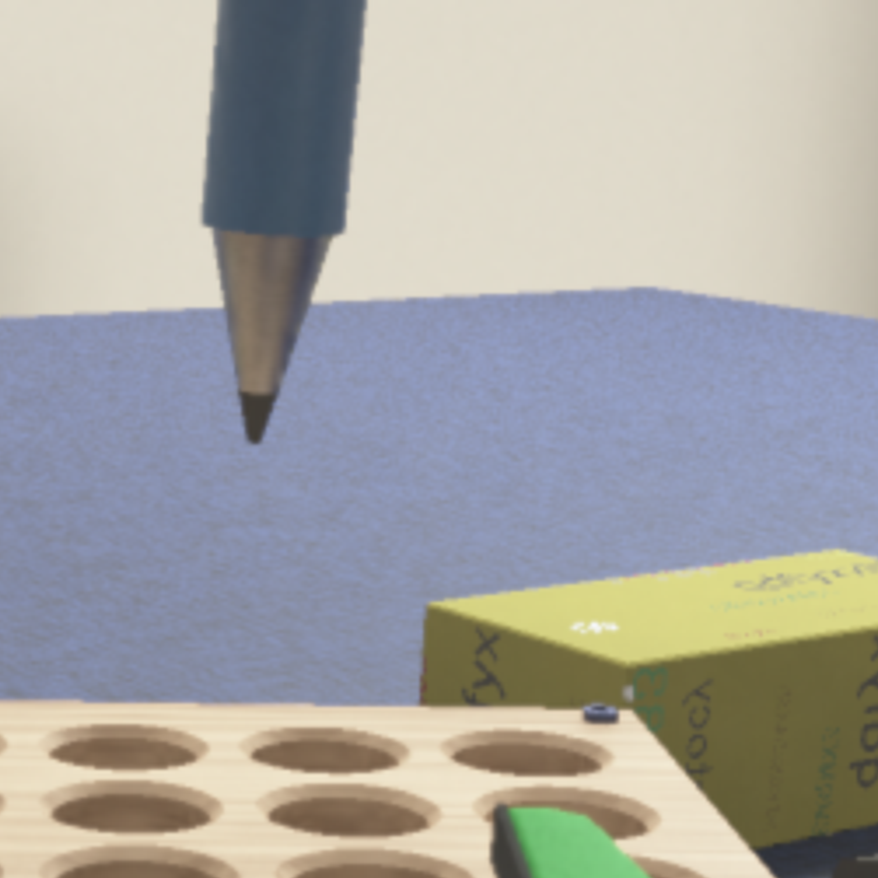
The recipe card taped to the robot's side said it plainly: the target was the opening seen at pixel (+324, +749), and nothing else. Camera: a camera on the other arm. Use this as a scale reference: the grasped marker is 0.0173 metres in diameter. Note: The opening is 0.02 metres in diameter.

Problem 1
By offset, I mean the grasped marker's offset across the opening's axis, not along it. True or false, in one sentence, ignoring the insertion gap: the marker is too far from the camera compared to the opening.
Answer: False, it is not too far from the camera.

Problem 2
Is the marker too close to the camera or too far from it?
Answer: Too close

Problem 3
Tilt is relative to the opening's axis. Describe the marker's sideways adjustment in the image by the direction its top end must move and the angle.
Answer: Left, 3°

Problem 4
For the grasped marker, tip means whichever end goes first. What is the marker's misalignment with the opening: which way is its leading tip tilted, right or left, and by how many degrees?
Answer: Left, 3 degrees

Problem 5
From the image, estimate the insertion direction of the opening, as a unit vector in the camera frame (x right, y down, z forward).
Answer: [-0.01, 0.95, 0.30]

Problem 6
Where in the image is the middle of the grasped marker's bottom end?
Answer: (253, 442)

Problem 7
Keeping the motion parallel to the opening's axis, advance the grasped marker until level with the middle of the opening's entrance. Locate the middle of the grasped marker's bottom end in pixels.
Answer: (239, 777)

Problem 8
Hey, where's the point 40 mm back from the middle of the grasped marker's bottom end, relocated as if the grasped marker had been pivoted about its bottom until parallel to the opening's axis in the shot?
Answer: (268, 105)

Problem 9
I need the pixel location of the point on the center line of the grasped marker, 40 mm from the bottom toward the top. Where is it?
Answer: (283, 106)

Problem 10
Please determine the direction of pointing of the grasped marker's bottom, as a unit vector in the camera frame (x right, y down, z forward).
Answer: [-0.05, 0.94, 0.34]

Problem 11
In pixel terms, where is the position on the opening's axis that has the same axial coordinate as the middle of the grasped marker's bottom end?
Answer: (341, 426)

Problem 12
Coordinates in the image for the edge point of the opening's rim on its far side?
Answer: (324, 730)

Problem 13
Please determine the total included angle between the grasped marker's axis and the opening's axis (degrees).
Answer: 3°

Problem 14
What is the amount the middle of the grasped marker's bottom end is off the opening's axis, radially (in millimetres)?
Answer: 18.4 mm
